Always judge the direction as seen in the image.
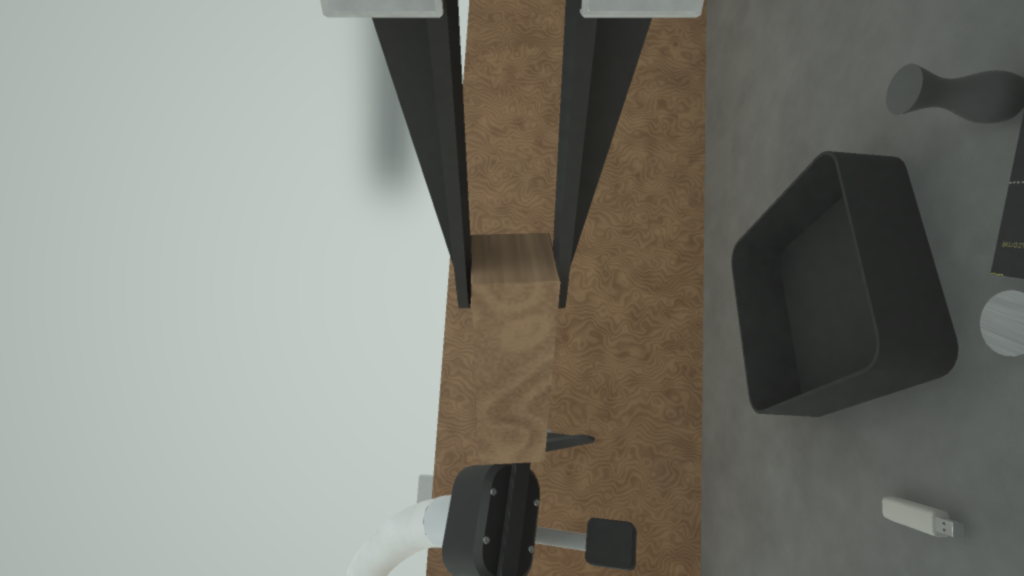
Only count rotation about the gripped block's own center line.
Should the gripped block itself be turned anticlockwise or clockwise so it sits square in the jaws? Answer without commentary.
clockwise
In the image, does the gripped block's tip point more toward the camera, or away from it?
away
